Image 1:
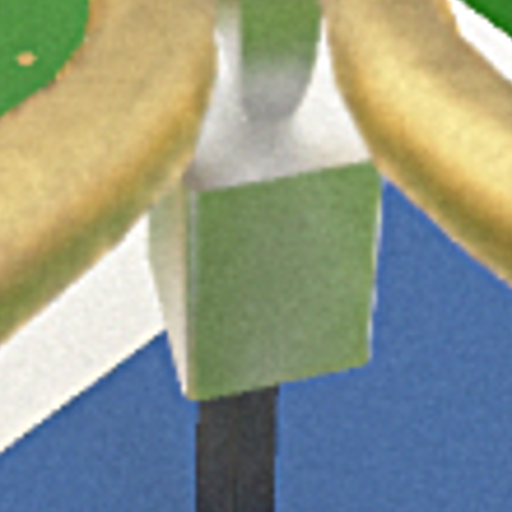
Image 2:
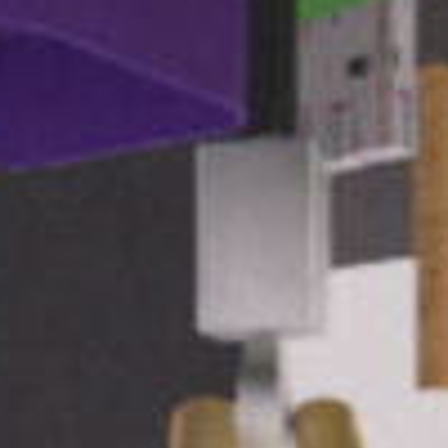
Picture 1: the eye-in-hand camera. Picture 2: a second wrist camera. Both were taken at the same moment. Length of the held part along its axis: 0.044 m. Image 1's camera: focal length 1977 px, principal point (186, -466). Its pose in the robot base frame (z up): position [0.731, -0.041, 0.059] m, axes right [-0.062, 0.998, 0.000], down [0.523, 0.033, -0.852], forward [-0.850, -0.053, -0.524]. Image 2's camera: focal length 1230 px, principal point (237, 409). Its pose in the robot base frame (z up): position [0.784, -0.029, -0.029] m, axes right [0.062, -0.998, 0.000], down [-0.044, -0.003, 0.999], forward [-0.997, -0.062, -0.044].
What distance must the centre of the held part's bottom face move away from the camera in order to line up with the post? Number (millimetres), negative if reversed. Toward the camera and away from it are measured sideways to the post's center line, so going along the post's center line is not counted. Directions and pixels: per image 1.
6
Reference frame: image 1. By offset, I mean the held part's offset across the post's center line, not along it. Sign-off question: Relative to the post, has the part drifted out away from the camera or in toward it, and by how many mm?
In toward the camera, 6 mm
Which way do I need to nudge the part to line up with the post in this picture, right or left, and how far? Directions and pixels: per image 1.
Left, 1 mm
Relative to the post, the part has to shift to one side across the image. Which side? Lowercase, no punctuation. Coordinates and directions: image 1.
left
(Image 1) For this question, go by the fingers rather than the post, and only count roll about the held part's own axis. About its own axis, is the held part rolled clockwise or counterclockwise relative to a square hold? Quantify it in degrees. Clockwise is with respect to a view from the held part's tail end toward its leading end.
13° counterclockwise
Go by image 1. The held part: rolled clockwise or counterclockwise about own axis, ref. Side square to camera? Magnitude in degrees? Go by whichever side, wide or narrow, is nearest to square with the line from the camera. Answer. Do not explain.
17° counterclockwise
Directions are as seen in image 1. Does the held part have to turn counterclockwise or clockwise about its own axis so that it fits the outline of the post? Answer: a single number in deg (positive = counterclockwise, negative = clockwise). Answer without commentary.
27
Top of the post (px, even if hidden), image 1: (240, 268)
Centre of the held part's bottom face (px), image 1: (255, 305)
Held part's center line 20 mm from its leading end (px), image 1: (260, 117)
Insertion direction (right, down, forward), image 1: [0.00, 0.85, 0.52]
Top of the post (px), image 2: (271, 140)
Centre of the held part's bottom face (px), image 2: (265, 154)
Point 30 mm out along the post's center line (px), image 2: (272, 375)
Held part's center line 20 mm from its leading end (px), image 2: (265, 316)
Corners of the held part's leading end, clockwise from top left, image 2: (195, 143), (311, 135), (330, 164), (223, 170)
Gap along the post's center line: 3 mm
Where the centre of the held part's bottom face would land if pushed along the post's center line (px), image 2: (265, 127)
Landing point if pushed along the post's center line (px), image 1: (254, 333)
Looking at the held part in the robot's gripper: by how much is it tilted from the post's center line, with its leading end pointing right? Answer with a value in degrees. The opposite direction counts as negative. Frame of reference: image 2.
0
